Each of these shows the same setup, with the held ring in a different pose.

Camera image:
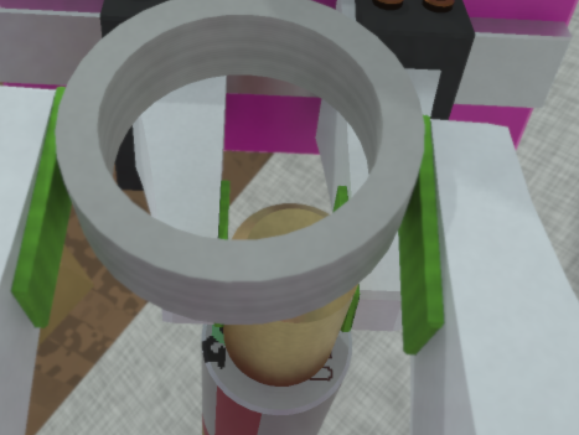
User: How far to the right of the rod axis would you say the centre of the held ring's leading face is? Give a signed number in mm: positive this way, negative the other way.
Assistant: -7
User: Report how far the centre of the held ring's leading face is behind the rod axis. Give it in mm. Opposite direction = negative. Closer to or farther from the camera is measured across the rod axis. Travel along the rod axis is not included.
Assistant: -2
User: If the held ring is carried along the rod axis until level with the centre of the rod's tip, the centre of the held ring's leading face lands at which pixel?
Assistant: [234, 256]
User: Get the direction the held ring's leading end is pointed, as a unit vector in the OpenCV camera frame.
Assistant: [0.00, 0.55, 0.83]

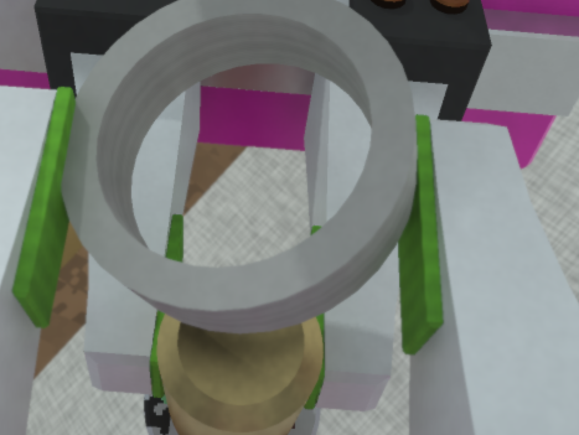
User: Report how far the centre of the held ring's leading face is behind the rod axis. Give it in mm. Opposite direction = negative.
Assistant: 15
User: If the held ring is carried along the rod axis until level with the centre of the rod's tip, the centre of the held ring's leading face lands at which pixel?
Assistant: [248, 196]
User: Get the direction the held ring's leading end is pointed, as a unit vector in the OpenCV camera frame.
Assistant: [0.22, 0.40, 0.89]

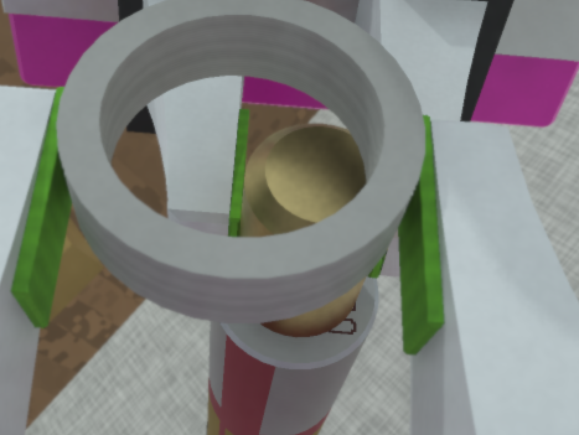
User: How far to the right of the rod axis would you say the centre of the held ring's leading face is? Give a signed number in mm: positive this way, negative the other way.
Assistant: -8
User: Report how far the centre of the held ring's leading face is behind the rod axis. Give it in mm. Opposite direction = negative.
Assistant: -4
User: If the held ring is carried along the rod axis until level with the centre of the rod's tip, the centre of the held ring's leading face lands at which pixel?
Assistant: [237, 189]
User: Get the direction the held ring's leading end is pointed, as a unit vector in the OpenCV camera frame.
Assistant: [-0.05, 0.57, 0.82]

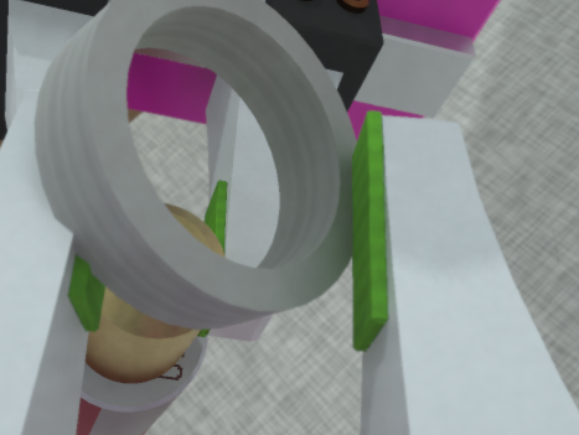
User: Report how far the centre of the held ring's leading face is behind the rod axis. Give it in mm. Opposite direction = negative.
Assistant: 5
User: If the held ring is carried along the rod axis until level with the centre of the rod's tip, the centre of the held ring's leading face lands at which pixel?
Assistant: [164, 220]
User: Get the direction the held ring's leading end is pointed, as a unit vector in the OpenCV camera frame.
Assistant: [-0.66, 0.32, 0.68]

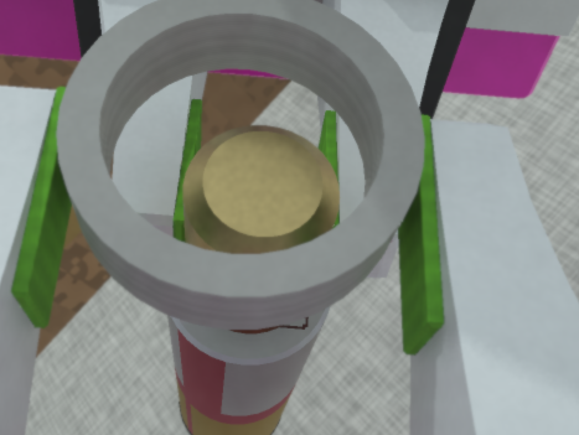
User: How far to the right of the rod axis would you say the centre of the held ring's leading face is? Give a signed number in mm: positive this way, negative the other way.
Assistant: -2
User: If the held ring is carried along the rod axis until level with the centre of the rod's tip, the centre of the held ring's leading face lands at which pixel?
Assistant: [237, 180]
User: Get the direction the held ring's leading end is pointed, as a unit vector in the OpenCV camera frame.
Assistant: [-0.06, 0.48, 0.88]

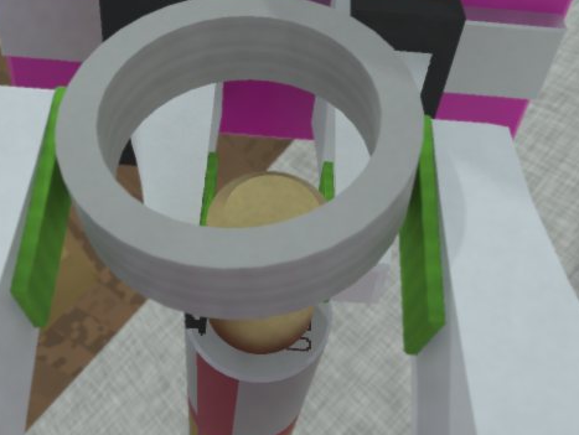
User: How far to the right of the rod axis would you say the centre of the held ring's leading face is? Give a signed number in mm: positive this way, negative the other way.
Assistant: -4
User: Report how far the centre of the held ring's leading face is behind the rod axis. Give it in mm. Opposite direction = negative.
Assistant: -6
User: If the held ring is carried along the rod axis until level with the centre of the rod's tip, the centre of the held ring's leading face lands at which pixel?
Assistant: [236, 255]
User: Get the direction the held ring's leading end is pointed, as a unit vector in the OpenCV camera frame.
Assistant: [0.04, 0.61, 0.79]

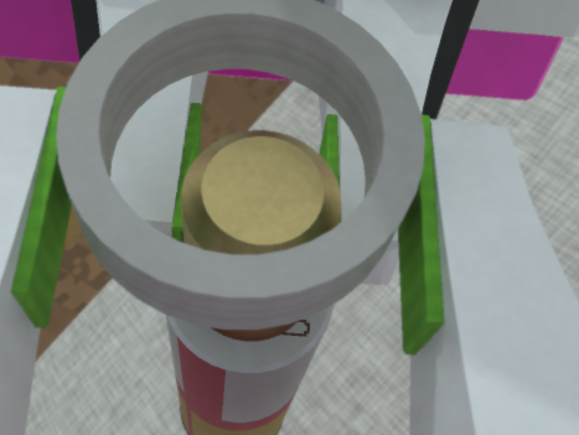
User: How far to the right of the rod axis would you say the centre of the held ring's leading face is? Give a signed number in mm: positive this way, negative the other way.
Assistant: -2
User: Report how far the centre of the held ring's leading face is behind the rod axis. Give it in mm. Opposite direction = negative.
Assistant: 1
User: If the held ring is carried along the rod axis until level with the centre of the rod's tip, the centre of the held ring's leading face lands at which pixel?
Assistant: [238, 176]
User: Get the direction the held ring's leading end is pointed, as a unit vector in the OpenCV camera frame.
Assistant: [-0.05, 0.48, 0.88]

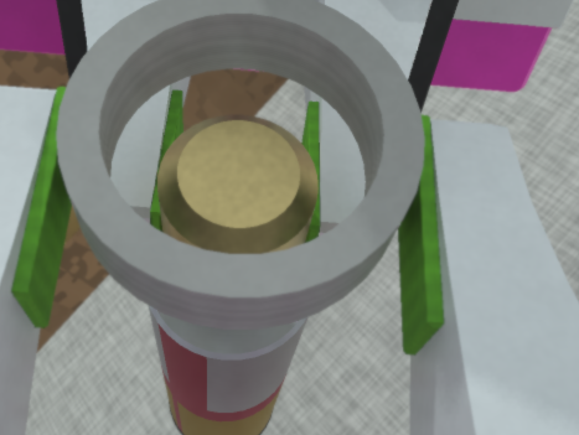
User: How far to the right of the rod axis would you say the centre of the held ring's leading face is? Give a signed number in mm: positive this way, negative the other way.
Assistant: 0
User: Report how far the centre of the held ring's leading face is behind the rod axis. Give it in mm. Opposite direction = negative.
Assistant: 0
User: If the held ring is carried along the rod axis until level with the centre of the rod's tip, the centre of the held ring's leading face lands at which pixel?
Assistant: [238, 172]
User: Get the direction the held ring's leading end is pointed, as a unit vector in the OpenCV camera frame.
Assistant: [-0.05, 0.48, 0.88]
